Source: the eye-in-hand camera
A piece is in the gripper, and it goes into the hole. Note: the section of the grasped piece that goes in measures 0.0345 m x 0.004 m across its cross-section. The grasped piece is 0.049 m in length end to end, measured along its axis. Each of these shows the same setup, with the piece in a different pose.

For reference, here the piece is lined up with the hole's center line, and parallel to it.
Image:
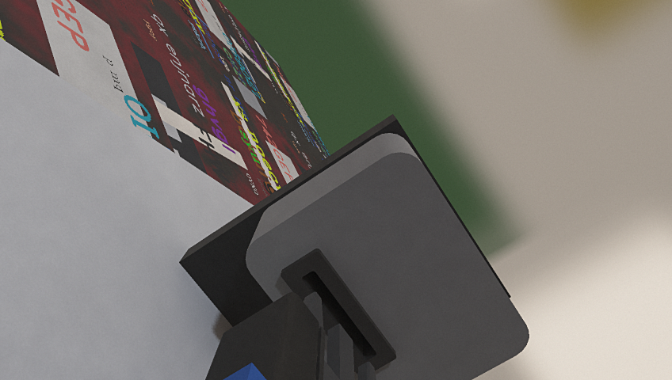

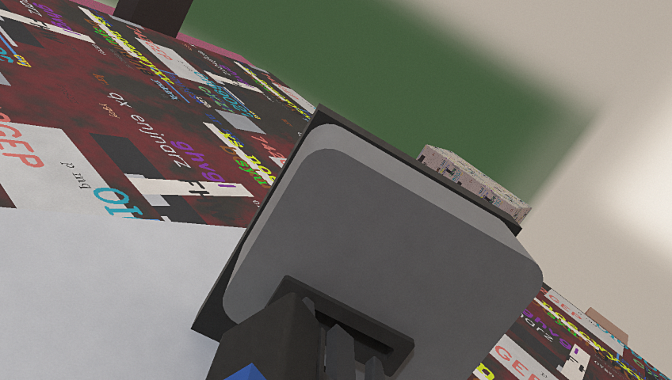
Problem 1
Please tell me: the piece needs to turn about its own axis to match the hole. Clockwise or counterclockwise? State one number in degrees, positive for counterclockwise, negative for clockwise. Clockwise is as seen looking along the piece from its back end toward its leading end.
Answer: 14

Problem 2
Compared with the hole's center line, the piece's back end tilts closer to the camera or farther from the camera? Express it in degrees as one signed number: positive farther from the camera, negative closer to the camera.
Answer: -3

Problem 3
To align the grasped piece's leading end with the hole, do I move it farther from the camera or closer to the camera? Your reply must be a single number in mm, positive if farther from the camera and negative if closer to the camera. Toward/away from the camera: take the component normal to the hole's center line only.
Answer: 0.0

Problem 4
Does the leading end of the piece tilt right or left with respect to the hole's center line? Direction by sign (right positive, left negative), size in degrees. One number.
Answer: 0

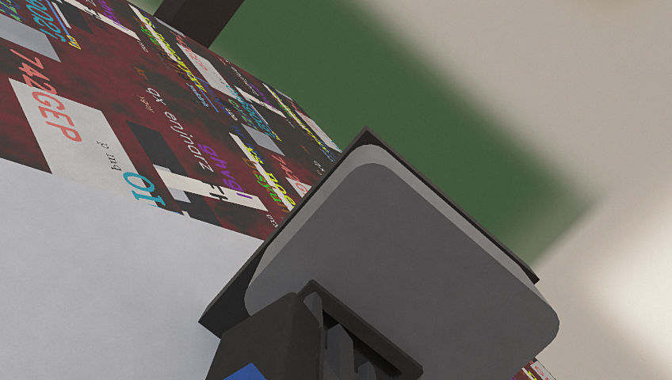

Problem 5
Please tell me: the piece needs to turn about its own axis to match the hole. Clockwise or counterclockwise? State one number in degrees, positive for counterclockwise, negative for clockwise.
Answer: 16

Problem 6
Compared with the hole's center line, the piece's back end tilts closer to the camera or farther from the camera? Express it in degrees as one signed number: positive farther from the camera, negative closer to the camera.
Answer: 2

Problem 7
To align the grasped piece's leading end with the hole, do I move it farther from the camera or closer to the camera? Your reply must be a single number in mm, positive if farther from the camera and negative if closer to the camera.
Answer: 4.5

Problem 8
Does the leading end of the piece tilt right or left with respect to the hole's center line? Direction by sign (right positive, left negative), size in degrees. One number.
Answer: -2

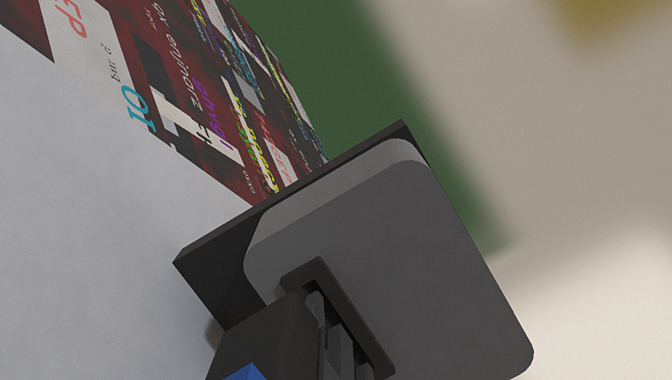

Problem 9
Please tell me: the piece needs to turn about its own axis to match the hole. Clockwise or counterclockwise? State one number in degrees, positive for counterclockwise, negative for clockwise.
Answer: 0

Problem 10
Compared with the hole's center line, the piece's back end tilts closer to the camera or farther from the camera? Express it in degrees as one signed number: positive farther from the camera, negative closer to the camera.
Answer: 0

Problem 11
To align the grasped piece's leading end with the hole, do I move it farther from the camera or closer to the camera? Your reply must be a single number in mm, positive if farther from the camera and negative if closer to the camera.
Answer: -0.2

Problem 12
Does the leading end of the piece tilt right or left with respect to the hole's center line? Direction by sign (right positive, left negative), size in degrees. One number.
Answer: 0
